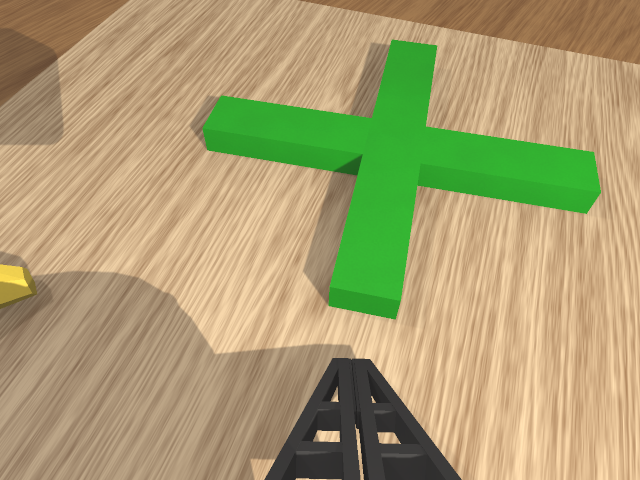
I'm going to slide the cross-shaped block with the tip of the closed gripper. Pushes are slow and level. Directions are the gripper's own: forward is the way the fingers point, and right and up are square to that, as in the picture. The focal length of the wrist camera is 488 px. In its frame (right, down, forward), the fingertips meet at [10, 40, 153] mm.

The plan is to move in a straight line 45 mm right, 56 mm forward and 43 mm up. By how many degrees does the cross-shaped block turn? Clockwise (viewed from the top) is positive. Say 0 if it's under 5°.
-24
